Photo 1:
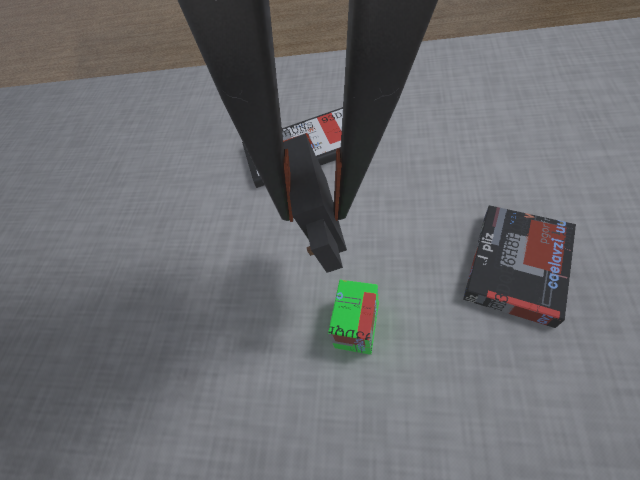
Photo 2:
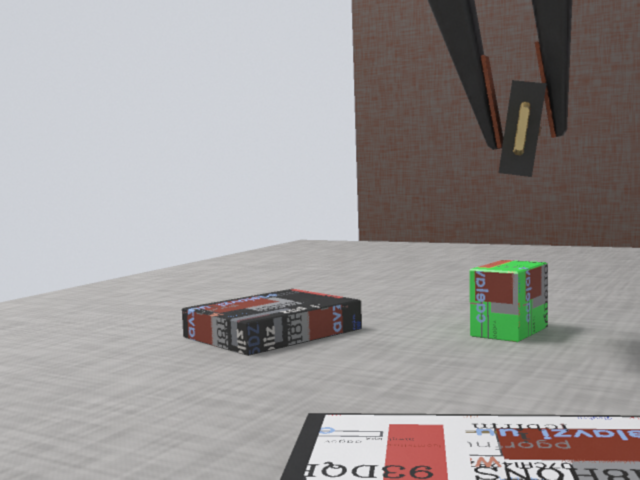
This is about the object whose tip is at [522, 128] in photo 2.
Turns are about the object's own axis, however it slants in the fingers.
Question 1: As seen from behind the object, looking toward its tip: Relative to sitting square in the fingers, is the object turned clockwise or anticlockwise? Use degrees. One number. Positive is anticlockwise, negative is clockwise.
19
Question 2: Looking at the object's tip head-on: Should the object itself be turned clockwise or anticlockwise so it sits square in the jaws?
anticlockwise
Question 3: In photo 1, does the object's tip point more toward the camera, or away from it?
away
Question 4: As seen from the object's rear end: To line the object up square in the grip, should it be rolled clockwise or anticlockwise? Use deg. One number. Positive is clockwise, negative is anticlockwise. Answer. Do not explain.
19
